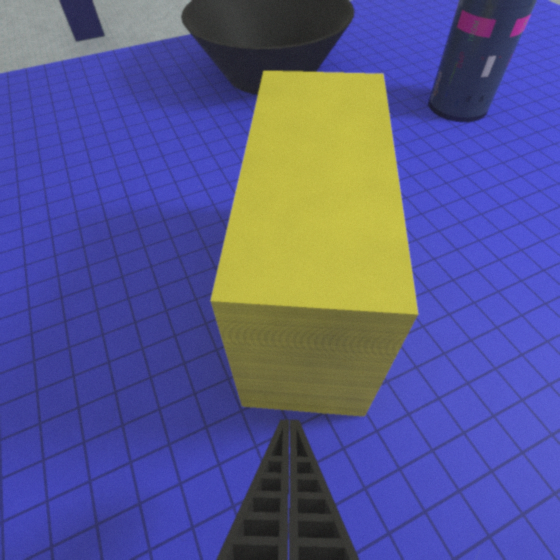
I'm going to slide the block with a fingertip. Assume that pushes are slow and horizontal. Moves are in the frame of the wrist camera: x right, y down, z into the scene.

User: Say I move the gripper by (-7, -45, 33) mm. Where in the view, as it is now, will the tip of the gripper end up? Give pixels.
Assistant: (270, 303)

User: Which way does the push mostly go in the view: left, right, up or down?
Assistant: up

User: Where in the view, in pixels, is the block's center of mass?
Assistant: (313, 239)

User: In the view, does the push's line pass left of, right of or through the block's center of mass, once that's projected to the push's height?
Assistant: Left of it

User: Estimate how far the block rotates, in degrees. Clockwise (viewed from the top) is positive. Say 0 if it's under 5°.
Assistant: 8
